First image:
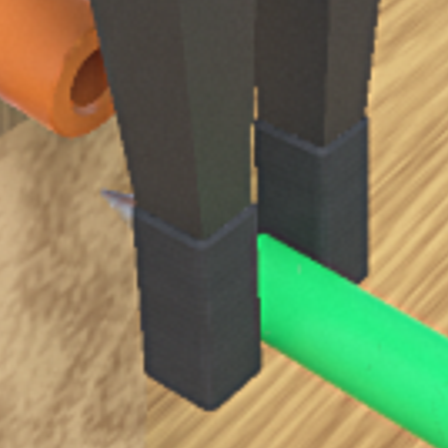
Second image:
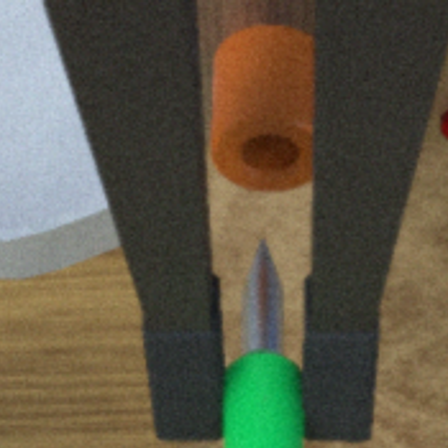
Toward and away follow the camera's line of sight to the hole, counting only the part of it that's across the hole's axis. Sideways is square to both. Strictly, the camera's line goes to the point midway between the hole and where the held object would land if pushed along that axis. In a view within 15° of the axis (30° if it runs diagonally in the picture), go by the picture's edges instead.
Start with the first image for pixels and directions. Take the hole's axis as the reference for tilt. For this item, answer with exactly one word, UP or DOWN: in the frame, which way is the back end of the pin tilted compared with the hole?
UP

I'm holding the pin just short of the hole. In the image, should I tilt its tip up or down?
Up

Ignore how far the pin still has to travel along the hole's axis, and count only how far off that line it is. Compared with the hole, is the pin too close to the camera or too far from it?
Too far

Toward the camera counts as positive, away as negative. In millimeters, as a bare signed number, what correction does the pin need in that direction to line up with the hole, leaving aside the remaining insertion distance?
9.8

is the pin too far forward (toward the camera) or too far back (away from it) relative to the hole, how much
too far back, 9.8 mm

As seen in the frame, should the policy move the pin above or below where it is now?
Above

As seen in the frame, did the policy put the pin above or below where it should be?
Below
